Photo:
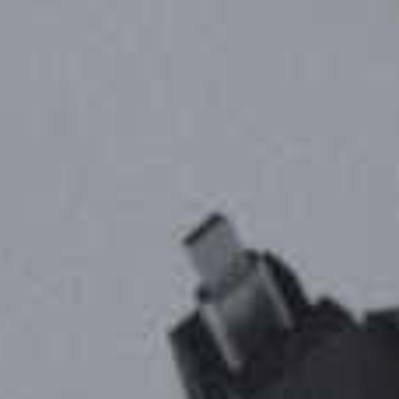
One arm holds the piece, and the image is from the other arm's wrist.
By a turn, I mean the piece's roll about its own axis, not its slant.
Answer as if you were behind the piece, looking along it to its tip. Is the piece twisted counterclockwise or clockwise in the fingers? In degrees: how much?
Clockwise, 3 degrees
